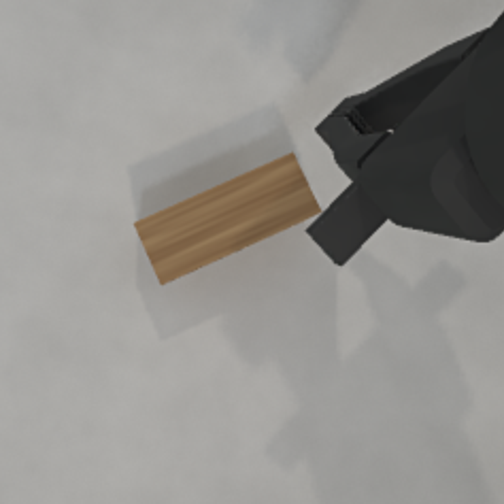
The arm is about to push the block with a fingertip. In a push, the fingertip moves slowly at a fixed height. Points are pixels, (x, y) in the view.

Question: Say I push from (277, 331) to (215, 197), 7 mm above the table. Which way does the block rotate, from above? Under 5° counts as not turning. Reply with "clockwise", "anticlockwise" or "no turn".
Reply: anticlockwise
